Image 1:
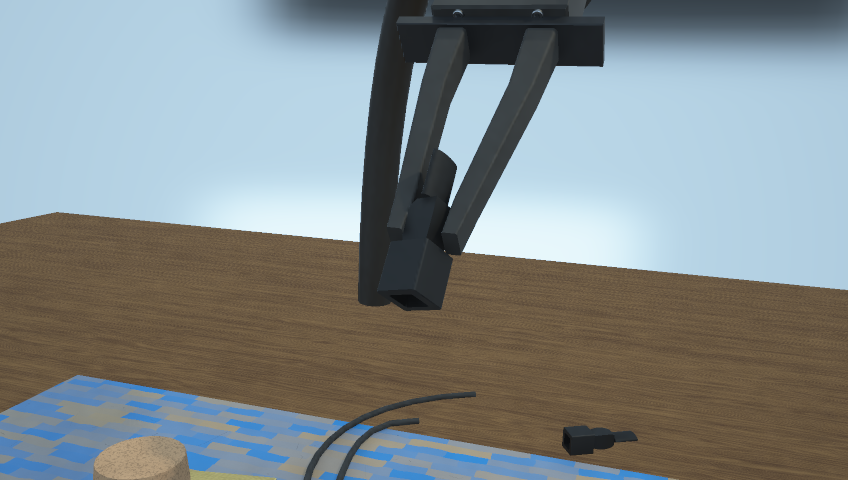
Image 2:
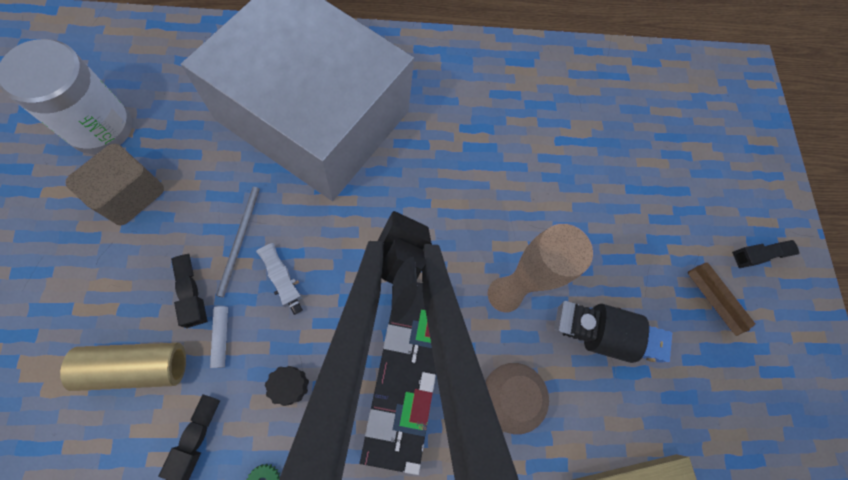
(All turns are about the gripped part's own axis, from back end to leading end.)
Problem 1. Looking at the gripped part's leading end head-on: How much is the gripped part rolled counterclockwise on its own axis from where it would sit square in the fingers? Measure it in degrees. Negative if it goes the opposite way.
+22
